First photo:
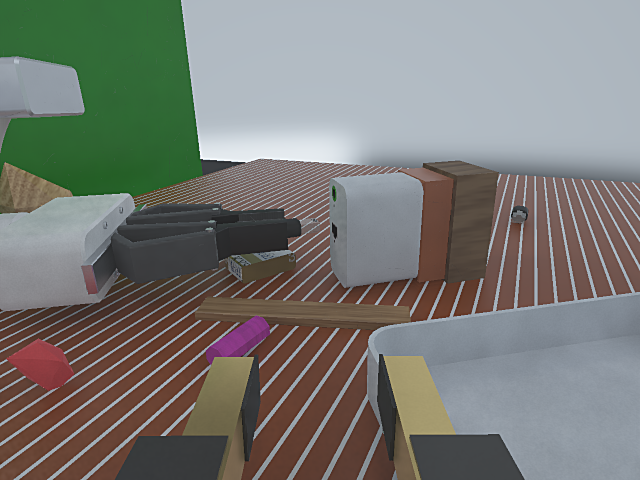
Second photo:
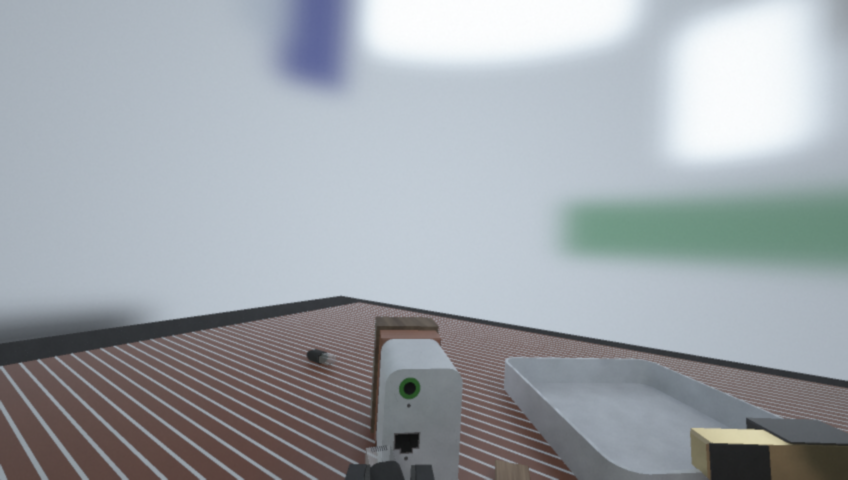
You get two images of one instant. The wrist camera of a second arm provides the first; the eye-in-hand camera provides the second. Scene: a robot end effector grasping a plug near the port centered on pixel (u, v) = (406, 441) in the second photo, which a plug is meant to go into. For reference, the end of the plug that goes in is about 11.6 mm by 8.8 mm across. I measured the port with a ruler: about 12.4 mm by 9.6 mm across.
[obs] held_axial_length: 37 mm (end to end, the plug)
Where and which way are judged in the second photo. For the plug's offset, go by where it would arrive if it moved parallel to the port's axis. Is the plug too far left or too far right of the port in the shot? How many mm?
Left, 14.8 mm
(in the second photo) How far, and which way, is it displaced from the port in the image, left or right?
14.8 mm left
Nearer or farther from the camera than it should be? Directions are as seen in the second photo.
nearer
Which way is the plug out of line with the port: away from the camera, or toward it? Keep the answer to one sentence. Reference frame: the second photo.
It is out of line toward the camera.
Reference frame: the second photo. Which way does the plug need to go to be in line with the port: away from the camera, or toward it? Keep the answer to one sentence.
It needs to go away from the camera.
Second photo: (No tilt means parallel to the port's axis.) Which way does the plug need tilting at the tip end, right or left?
Right
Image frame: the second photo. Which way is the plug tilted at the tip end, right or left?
Left
